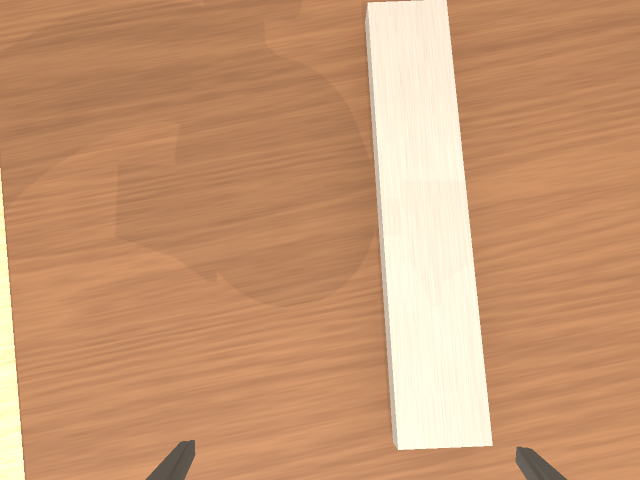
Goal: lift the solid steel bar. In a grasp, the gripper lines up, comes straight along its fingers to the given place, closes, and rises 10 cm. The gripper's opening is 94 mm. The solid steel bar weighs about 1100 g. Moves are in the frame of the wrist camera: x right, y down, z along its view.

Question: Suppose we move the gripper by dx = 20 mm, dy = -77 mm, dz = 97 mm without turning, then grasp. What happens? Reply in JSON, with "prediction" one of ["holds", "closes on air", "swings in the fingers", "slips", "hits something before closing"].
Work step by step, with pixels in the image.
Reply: Open fingertips: (284, 206) and (478, 209)
Their height above the table: 9 mm
Way in: clear.
The fingers overlap it by 8 mm from their tips.
Width at the pads: 40 mm
Once gripped, the pads press on it head-on.
Weight: about 1100 g
Center of mass: (421, 208)
The pads can hold that.
Answer: {"prediction": "holds"}
